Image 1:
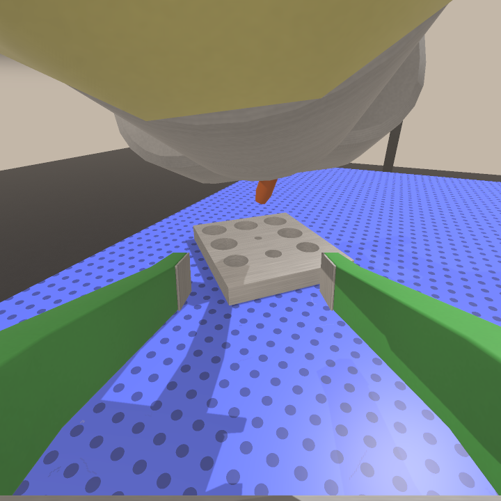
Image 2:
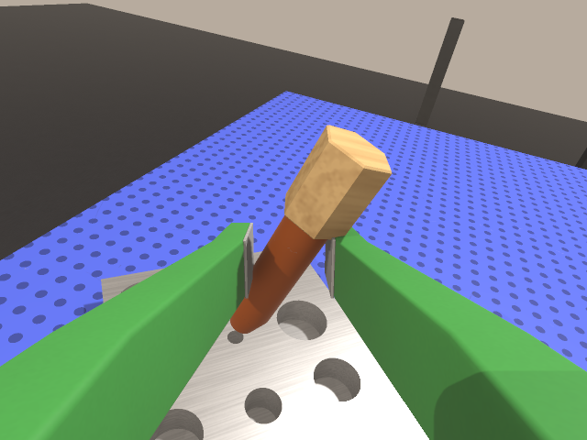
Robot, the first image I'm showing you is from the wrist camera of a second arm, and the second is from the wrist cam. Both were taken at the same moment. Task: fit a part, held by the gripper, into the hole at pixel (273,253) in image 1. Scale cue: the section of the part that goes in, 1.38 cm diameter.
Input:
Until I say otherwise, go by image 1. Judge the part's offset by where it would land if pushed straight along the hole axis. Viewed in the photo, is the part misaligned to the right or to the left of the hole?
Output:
Left
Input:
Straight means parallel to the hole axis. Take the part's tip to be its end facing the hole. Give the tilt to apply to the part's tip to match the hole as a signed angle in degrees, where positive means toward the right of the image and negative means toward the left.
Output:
+19°
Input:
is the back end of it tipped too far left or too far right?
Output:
right
